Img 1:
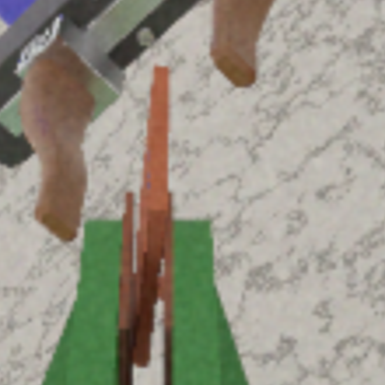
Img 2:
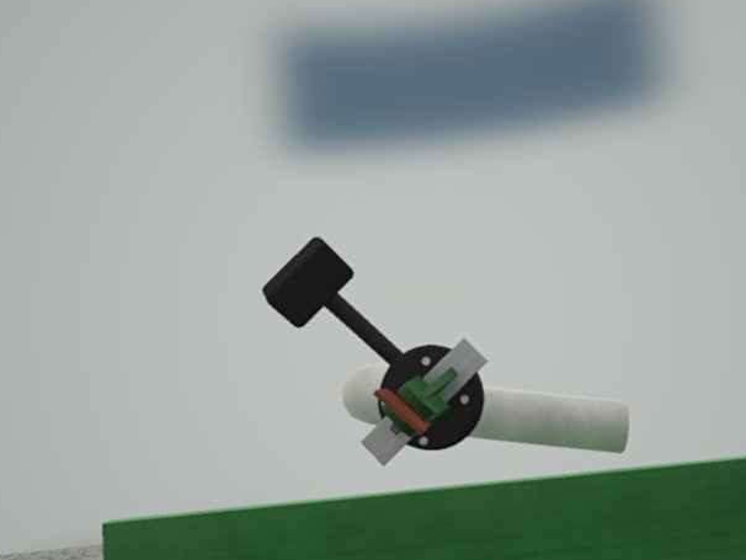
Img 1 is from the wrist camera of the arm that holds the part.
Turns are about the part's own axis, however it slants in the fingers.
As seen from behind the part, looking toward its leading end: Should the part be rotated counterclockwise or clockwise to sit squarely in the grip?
counterclockwise
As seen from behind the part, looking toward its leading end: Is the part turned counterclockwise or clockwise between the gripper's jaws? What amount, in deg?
clockwise, 5 deg
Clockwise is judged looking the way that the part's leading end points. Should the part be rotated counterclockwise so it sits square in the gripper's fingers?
yes
